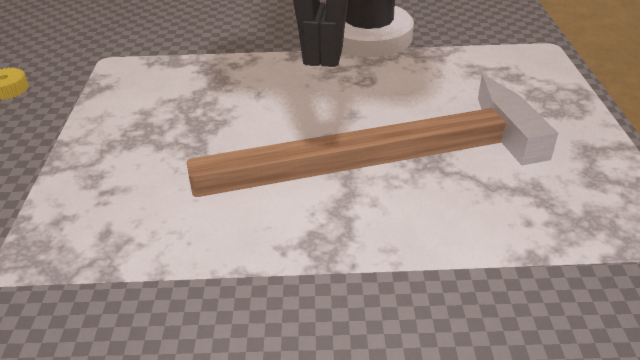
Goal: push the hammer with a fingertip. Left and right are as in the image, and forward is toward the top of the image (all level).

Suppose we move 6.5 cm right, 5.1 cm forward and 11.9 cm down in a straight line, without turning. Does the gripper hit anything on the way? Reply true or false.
true
